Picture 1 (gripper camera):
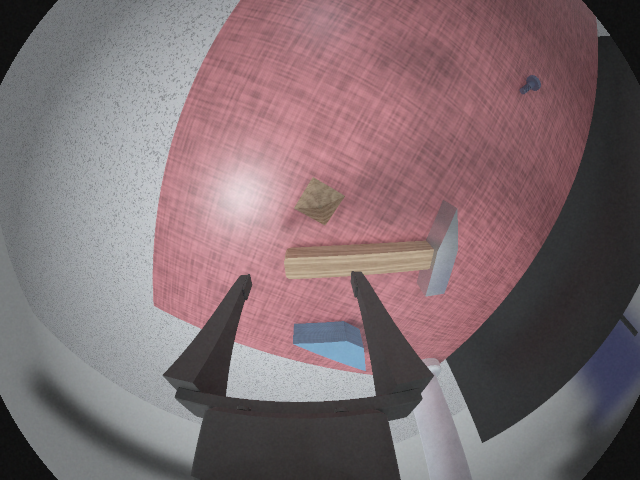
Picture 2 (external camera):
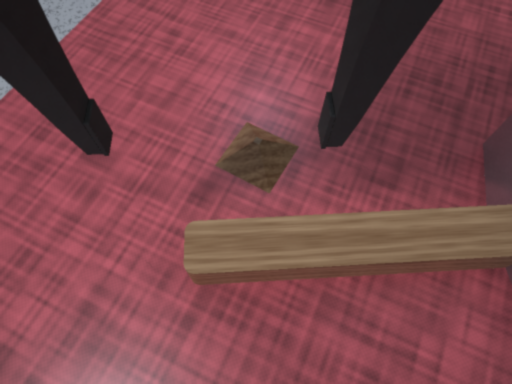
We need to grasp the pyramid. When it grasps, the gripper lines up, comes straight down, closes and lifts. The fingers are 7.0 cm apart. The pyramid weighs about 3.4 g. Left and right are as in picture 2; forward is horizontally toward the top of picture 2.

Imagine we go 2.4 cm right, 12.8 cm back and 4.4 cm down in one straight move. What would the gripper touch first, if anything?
The trapezoidal block
